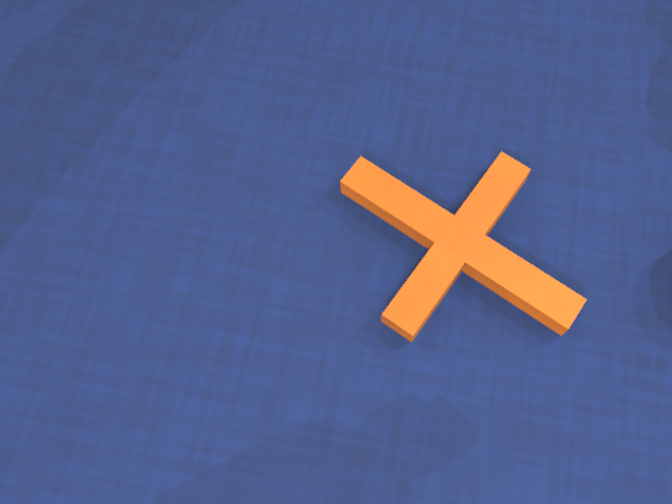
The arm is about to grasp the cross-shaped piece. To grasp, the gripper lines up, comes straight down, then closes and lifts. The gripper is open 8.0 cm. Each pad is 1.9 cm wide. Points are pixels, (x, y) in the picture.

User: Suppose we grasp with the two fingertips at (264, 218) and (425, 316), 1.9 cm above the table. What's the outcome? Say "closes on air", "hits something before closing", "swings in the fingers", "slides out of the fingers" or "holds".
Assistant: closes on air
